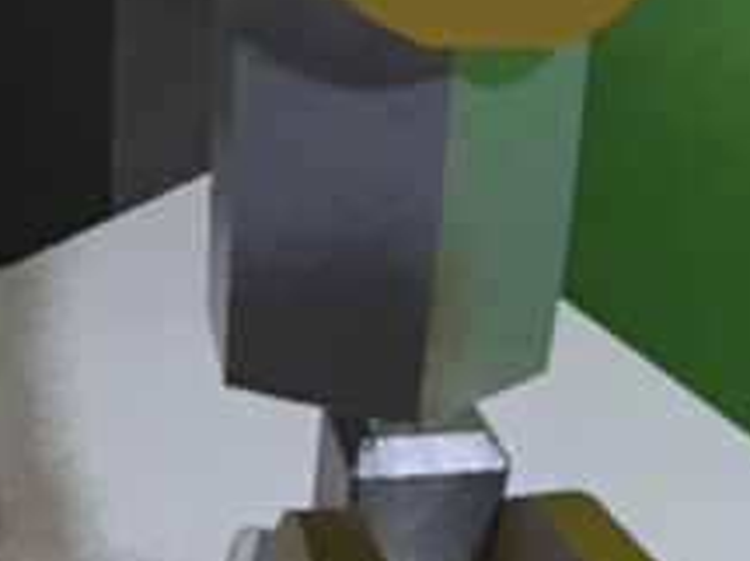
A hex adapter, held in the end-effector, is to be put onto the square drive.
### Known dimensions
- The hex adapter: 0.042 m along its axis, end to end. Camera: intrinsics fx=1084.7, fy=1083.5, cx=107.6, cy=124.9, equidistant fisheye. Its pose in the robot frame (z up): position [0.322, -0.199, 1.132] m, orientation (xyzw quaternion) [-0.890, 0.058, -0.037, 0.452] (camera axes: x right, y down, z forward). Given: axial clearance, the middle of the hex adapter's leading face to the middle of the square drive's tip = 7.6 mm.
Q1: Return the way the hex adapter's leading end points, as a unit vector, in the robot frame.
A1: [-0.04, -0.38, -0.92]

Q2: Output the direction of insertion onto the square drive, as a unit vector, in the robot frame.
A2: [-0.04, -0.36, -0.93]

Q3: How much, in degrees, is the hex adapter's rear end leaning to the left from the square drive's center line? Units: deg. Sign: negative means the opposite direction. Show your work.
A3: Leading end at [369, 343]
20 mm back along its center line: [390, 62]
If it were straight, that would be at [391, 63]
The difference has a component of 1.3 px to the left
At about 15.23 px/mm, that's 1.3 / 15.23 = 0.1 mm
Its rear end leans asin(0.1 / 20) = 0° that way
Final answer: 0

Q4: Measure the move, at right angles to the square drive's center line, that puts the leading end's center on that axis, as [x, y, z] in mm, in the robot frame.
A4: [5.8, 2.7, -1.3]

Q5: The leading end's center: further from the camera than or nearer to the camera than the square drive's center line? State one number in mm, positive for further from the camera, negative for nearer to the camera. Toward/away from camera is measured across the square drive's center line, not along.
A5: -5.2

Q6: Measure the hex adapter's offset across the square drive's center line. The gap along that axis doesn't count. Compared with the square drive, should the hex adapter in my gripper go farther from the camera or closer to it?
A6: It should go farther from the camera.

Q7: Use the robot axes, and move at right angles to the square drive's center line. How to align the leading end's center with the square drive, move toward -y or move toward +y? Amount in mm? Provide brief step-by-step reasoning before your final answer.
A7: Move to the right ≈ 4.0 mm, along [0.91, -0.40, 0.12]
Move further from the camera ≈ 5.2 mm, along [0.41, 0.84, -0.34]
y: 4.0 × -0.4 + 5.2 × 0.84 = 2.8 mm
Final answer: 2.8 mm +y

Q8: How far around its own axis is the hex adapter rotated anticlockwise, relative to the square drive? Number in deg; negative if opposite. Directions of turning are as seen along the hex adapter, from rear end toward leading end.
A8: 0
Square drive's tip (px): [416, 407]
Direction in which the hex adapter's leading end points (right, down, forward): [0.00, 0.97, 0.24]
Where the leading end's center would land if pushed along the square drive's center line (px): [359, 435]
